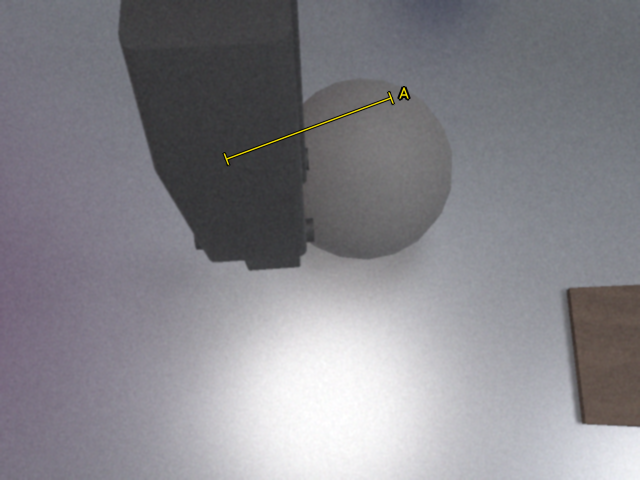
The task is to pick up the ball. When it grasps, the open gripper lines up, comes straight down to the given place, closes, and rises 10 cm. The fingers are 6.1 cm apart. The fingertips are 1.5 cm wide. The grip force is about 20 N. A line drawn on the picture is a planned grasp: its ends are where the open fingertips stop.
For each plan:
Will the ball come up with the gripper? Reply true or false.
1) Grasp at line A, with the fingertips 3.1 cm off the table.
false
